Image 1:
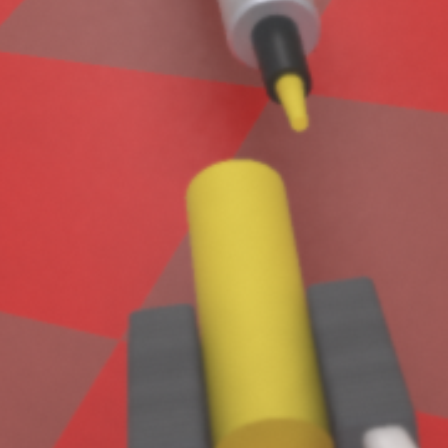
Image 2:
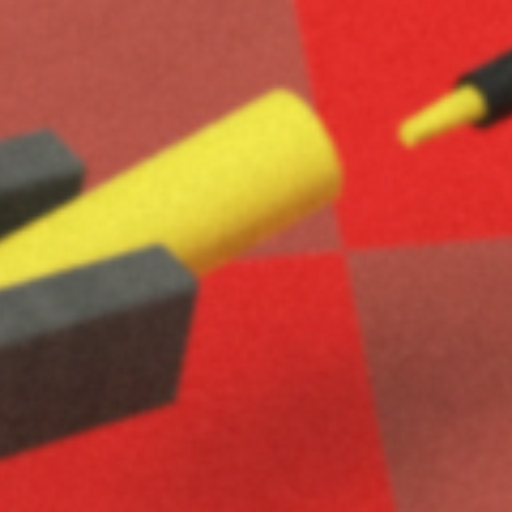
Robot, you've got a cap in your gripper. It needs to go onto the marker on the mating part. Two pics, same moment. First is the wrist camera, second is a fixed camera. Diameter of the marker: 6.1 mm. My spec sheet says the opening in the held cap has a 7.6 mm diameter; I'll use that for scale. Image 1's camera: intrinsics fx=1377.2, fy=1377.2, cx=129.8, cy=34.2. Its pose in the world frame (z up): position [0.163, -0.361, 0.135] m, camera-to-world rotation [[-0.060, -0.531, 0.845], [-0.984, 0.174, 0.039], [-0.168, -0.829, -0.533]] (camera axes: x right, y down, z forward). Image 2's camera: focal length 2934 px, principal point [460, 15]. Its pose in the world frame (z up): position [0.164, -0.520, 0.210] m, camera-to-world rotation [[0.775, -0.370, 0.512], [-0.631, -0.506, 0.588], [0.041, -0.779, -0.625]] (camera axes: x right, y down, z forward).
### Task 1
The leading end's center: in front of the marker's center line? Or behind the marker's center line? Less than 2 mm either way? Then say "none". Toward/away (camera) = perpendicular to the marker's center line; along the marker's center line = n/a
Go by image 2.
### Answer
behind

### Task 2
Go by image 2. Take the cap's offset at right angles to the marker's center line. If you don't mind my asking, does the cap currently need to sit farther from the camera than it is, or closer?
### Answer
closer

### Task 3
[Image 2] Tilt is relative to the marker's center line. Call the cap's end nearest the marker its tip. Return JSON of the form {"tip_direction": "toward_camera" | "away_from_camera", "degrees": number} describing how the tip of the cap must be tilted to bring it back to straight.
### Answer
{"tip_direction": "away_from_camera", "degrees": 6}

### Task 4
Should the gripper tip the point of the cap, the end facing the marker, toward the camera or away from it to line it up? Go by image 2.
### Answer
Away from it

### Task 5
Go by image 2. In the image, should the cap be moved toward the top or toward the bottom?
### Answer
Bottom

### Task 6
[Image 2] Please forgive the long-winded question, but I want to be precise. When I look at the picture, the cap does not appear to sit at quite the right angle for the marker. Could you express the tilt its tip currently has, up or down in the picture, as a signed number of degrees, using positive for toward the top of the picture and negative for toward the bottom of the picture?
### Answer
+3°

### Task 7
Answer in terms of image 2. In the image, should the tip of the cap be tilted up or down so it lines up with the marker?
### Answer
down

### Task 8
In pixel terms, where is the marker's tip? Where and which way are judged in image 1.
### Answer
[299, 123]

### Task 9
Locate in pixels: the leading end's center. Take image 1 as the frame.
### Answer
[235, 193]

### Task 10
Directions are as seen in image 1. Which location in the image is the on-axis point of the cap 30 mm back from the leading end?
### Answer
[269, 423]

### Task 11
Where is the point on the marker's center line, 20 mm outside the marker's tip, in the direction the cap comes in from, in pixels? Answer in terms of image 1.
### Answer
[332, 242]

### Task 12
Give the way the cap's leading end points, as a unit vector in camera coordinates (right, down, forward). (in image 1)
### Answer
[-0.05, -0.63, 0.78]

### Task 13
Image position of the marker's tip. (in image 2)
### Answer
[406, 135]

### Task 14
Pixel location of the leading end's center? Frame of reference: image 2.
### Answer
[307, 144]

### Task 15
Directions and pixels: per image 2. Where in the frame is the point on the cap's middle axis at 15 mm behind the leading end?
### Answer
[166, 224]

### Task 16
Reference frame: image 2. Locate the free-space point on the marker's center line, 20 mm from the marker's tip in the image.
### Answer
[218, 229]

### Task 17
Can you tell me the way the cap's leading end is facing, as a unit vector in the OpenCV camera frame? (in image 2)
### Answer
[0.79, -0.44, 0.42]

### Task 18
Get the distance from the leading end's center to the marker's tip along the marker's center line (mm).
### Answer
4.4 mm

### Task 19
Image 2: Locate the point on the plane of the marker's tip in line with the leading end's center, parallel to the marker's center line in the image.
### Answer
[346, 125]

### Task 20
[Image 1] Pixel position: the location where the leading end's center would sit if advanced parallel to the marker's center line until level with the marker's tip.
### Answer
[230, 169]

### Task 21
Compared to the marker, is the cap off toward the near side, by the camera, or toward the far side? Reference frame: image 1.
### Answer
Toward the far side, 4.1 mm.

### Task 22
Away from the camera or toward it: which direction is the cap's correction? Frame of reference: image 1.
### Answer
Toward the camera.
